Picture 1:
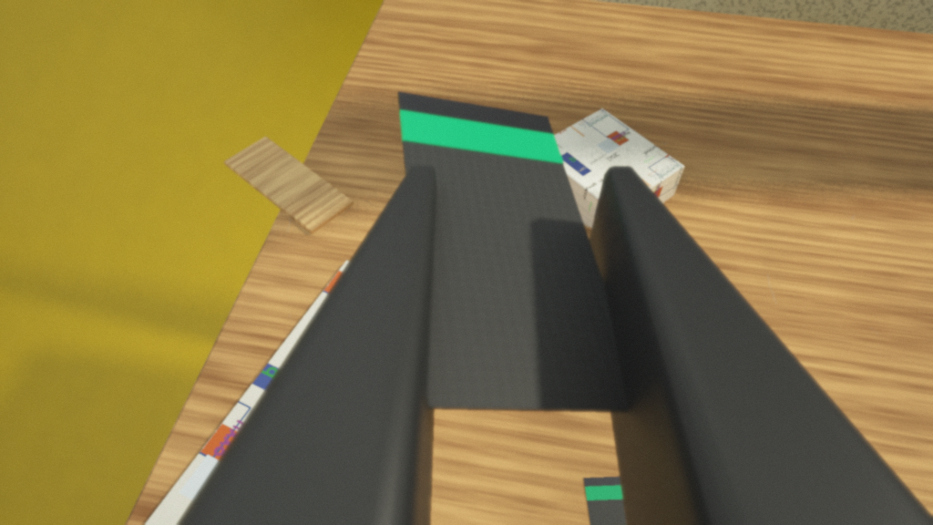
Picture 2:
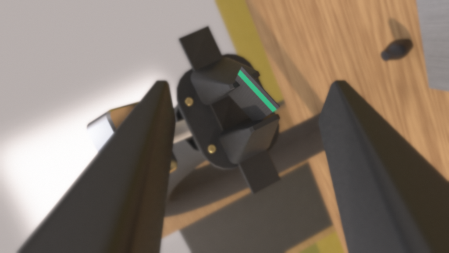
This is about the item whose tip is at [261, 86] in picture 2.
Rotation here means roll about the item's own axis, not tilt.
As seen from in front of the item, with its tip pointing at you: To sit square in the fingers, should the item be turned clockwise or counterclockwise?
clockwise
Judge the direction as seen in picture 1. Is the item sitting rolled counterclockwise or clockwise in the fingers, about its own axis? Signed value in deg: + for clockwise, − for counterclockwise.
16
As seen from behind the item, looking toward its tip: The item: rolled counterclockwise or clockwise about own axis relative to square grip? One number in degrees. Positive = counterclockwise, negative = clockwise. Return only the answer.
-16
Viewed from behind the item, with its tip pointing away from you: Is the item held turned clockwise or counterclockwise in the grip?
clockwise
